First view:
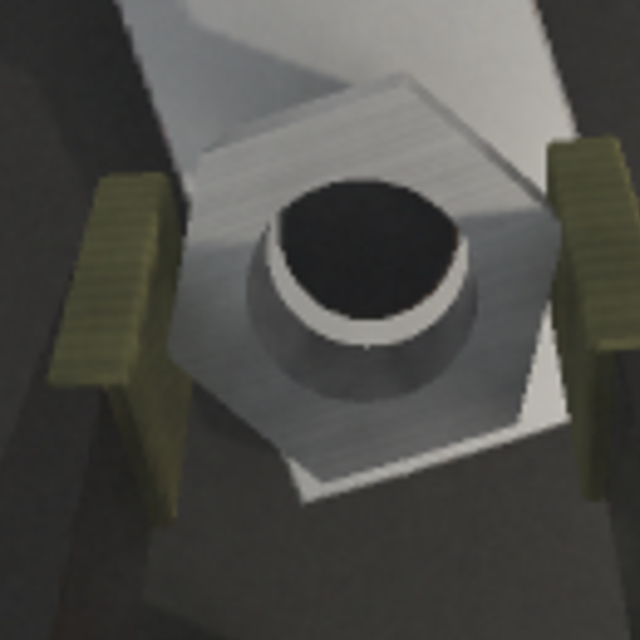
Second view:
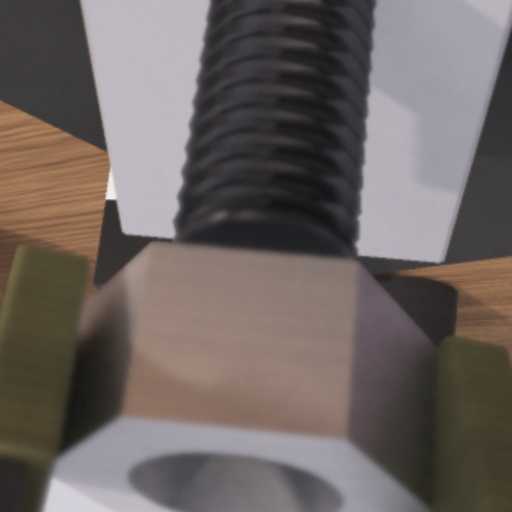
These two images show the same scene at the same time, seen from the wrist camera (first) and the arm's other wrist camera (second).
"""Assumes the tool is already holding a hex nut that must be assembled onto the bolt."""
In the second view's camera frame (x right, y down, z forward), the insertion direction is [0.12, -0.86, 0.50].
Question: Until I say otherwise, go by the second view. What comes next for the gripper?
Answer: It's lined up and straight, so guide it straight on.
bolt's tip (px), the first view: (369, 234)
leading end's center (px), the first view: (367, 249)
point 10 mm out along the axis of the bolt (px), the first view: (365, 255)
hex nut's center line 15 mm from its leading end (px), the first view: (362, 287)
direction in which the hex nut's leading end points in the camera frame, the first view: [0.05, -0.10, 0.99]
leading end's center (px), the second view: (254, 329)
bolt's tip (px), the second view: (262, 265)
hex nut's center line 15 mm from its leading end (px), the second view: (237, 471)
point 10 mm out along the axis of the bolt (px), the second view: (252, 352)
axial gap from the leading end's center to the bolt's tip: 7.4 mm
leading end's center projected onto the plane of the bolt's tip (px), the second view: (261, 264)
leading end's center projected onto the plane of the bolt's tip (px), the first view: (370, 234)
